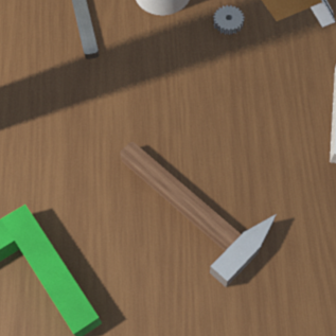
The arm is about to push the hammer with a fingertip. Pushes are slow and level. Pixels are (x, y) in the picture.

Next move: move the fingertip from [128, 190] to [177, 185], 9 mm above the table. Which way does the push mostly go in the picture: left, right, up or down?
right

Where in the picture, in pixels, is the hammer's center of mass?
[234, 246]

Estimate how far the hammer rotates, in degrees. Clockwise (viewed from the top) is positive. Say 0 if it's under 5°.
14
